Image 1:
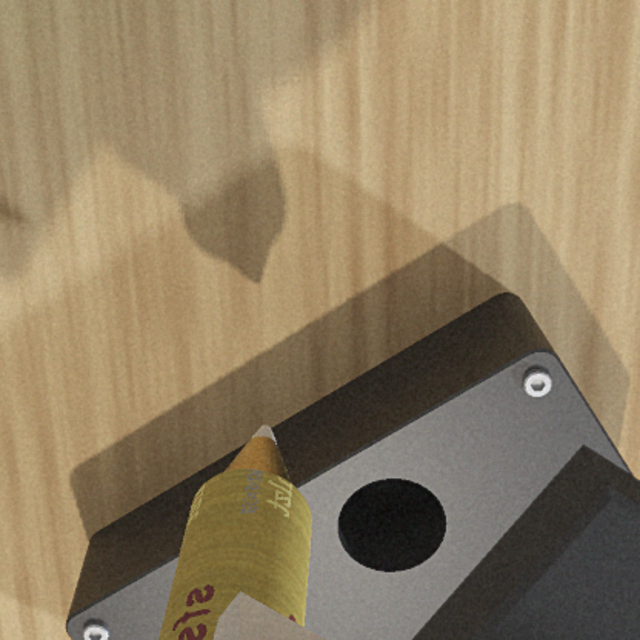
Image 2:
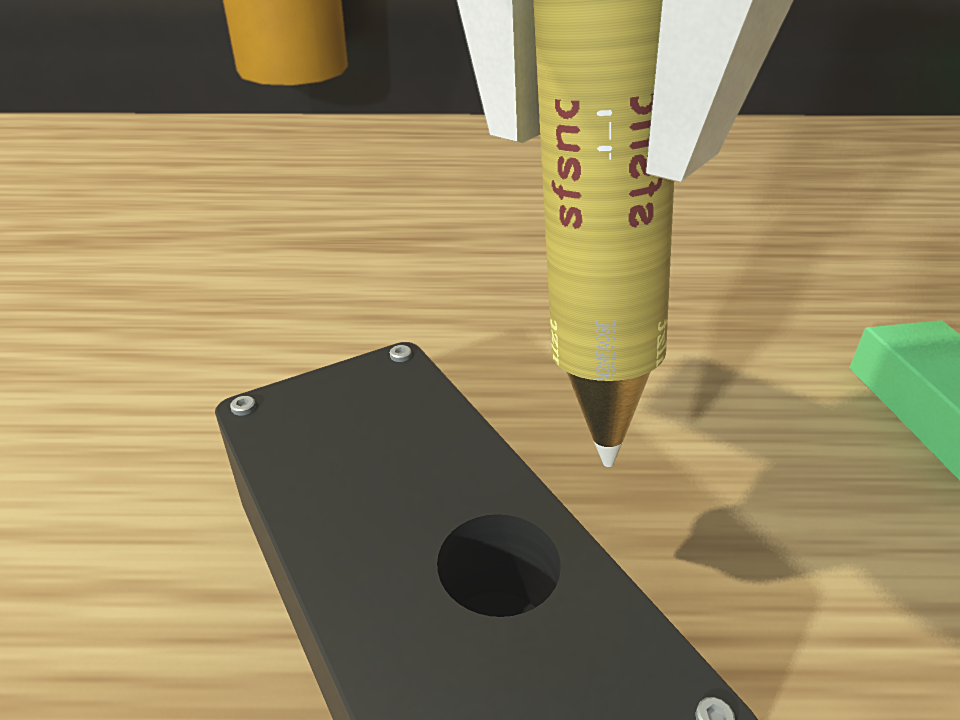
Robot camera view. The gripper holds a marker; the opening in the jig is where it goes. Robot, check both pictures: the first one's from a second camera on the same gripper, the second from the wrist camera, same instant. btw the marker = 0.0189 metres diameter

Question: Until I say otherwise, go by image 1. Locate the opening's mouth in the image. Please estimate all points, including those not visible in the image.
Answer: (391, 526)
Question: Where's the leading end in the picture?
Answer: (265, 429)
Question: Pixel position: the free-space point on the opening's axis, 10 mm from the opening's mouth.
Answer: (398, 558)
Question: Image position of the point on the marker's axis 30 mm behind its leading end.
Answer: (247, 541)
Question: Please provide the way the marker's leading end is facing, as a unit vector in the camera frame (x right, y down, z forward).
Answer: [0.11, -0.42, 0.90]
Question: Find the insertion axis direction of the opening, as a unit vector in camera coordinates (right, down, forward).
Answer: [0.02, -0.33, 0.94]
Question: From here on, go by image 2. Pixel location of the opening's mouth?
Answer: (498, 562)
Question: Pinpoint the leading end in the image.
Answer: (608, 463)
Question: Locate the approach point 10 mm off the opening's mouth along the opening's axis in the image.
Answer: (499, 520)
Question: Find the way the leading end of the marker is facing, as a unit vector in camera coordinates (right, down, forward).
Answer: [0.10, 0.85, 0.51]
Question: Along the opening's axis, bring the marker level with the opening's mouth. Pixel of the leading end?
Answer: (608, 464)
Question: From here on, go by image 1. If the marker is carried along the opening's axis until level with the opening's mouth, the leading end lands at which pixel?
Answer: (265, 428)
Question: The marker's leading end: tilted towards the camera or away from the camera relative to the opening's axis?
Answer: Towards
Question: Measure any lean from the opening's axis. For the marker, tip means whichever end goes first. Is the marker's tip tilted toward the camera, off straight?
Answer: Yes.
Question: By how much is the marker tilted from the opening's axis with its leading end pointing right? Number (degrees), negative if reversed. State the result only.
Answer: 5
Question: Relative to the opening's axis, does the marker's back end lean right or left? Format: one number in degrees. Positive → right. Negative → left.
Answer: -5
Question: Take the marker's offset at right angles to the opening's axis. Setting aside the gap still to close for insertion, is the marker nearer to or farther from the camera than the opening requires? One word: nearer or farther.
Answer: nearer
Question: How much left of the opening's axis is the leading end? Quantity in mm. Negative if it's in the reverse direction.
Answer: 20.8
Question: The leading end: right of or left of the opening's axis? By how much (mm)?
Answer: Left, 20.8 mm
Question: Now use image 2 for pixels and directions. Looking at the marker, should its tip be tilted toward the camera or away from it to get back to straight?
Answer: away
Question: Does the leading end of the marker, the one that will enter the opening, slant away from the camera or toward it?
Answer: toward
